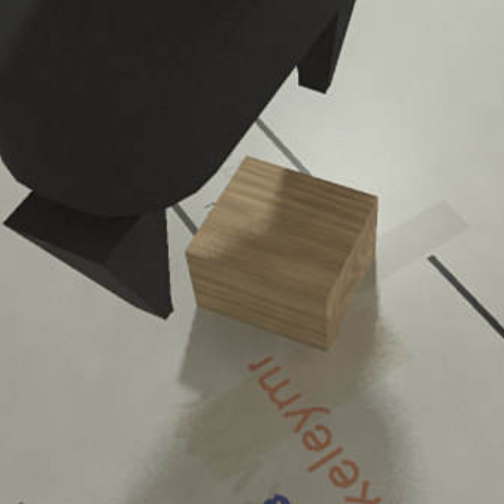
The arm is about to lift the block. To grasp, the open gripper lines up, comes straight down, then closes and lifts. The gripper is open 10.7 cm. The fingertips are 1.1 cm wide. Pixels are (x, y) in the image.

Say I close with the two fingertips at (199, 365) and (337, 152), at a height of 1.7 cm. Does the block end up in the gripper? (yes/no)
yes
